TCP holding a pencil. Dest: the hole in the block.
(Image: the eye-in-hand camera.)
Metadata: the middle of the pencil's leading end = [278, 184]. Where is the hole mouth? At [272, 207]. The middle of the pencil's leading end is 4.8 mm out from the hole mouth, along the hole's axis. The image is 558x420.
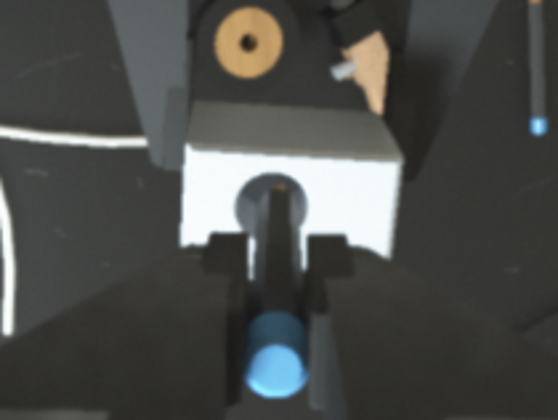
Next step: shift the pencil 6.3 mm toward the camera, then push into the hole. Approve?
Not yet. That move goes the wrong way. Tilt the pencil's tail end 2 degrees right and 6 degrees away from the camera, pivoting on its leading end. Shift the pencil 6.3 mm away from the camera. Then guide it straight in.
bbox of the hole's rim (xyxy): [235, 171, 309, 241]
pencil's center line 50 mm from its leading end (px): [277, 264]
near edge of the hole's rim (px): [267, 172]
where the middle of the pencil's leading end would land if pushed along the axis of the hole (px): [277, 176]
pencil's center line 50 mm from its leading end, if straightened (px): [294, 294]
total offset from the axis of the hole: 6.6 mm
